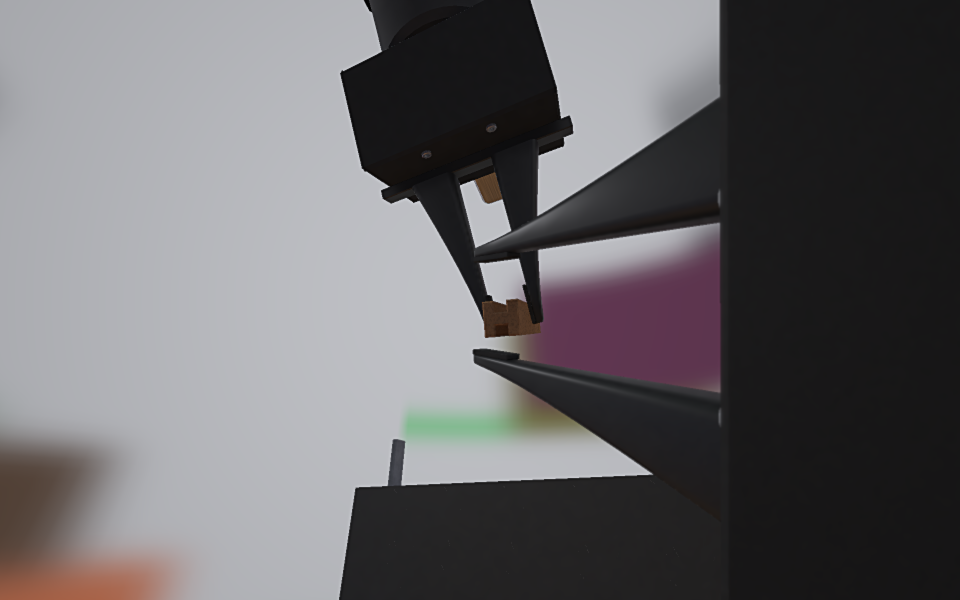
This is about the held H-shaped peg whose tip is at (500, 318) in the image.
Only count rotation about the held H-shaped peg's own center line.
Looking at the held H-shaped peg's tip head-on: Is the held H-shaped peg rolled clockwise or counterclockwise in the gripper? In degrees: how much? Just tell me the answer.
clockwise, 10.1°
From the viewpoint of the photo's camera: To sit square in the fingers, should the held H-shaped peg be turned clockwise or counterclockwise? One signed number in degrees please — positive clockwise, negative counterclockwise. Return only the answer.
-10.1
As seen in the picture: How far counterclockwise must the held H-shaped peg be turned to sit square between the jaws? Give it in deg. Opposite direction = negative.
10.1
